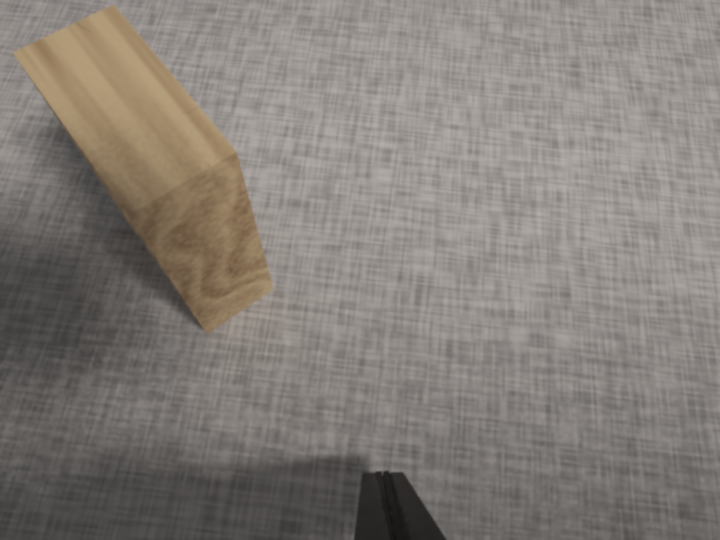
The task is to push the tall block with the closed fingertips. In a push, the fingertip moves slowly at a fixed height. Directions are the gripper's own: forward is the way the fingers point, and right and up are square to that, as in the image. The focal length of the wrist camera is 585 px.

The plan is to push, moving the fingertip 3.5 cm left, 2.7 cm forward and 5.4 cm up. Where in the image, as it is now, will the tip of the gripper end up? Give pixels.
[249, 264]

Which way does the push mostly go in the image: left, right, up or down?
up

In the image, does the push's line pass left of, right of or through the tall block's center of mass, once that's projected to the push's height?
Right of it

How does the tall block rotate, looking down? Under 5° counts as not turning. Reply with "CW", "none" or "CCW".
CCW
